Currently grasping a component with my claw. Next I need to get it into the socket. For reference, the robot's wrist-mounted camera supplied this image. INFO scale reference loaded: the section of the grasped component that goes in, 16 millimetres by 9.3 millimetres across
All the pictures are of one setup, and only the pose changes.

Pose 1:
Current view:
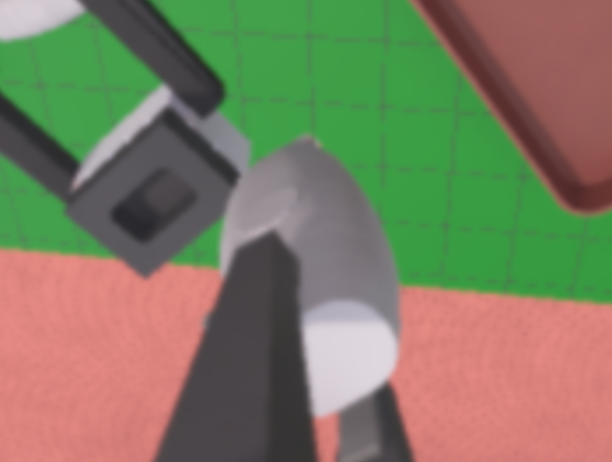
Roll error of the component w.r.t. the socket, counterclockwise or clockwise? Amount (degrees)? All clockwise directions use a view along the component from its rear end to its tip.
10° clockwise
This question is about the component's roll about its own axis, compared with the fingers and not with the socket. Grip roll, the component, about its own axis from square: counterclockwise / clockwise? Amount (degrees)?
0°
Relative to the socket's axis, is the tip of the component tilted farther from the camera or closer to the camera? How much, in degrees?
9° farther
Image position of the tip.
(286, 172)
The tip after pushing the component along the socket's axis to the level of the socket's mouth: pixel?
(286, 165)

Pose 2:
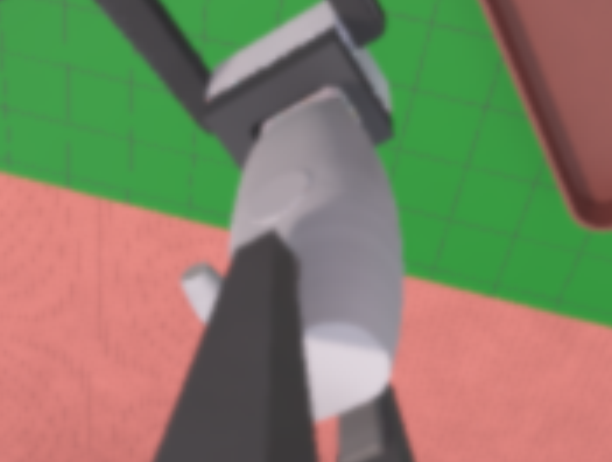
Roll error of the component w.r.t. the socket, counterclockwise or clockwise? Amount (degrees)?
0°
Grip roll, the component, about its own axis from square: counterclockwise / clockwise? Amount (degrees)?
0°
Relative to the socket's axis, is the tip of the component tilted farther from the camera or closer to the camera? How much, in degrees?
2° closer
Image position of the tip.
(310, 123)
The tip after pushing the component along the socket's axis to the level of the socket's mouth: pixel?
(311, 116)

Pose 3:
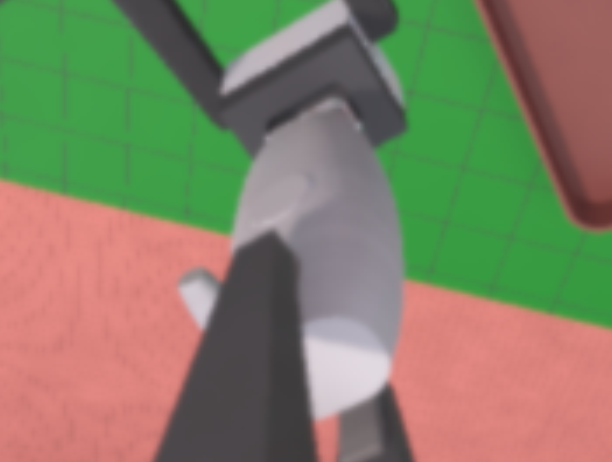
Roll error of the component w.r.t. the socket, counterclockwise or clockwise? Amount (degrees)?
0°
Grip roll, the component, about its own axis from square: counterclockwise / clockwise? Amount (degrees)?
0°
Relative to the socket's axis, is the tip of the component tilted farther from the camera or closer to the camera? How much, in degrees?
0°
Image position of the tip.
(314, 135)
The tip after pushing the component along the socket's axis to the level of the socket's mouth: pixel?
(314, 122)

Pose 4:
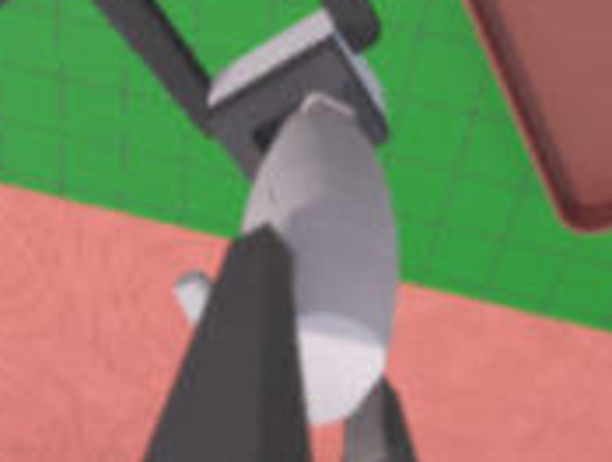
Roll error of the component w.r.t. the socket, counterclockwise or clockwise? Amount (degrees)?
30° counterclockwise
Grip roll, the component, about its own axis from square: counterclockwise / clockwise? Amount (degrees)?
30° counterclockwise
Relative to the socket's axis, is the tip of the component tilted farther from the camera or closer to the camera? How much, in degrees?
0°
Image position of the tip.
(314, 135)
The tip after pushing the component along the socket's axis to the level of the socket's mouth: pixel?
(314, 114)

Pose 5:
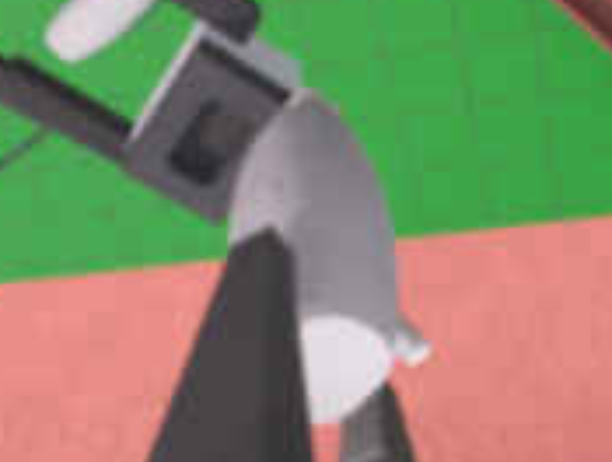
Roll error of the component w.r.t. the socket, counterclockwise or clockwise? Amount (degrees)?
4° clockwise
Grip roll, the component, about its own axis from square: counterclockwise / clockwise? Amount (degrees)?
20° counterclockwise
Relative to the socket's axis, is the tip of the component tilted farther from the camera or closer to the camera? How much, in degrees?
1° closer
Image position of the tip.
(297, 129)
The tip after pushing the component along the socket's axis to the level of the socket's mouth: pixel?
(297, 127)

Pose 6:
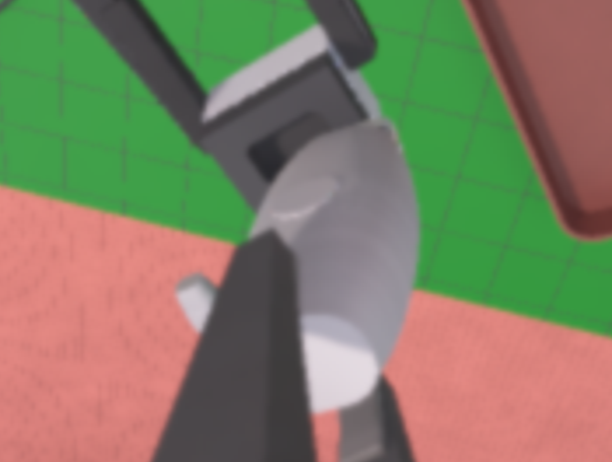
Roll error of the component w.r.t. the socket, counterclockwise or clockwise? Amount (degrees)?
9° clockwise
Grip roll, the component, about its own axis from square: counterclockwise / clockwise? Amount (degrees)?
8° clockwise
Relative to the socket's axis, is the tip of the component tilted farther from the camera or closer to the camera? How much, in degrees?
3° farther
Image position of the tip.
(356, 148)
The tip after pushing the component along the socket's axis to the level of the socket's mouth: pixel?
(355, 133)

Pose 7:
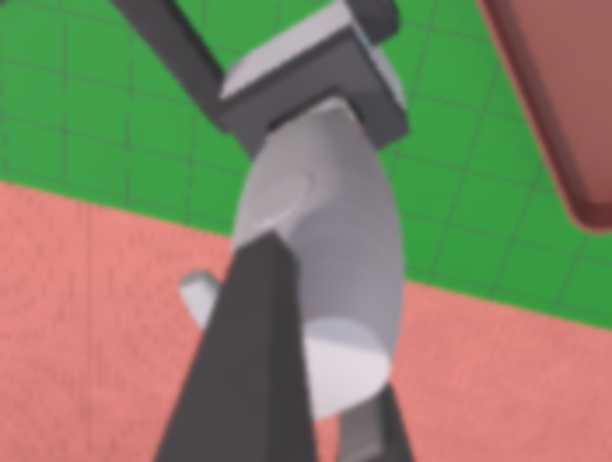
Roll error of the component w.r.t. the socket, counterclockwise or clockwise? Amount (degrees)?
0°
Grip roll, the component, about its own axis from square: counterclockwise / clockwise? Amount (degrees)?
0°
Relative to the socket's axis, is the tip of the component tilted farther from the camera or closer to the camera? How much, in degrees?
0°
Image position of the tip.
(315, 135)
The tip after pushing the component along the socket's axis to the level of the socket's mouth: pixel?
(315, 126)

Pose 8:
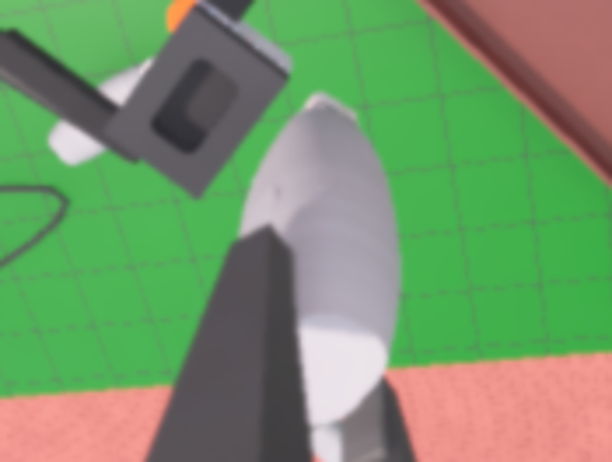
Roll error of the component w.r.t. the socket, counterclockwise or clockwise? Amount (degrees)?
4° counterclockwise
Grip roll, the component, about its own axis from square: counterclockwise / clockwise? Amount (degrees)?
25° counterclockwise
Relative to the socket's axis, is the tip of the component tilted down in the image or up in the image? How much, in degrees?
12° up
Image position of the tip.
(314, 135)
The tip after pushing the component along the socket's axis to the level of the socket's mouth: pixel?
(314, 132)
